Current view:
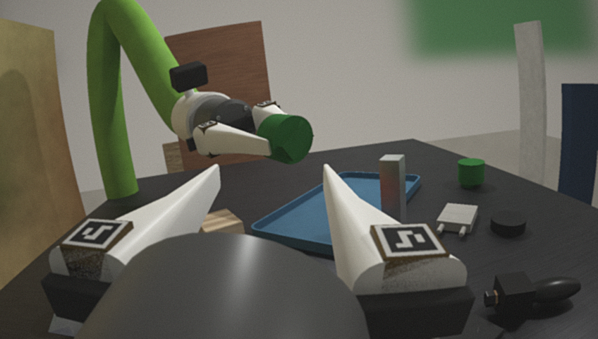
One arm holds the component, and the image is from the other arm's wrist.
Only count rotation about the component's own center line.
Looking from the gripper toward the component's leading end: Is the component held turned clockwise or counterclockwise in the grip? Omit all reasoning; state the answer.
Clockwise
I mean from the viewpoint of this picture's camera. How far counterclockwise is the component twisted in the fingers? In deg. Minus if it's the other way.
26.2
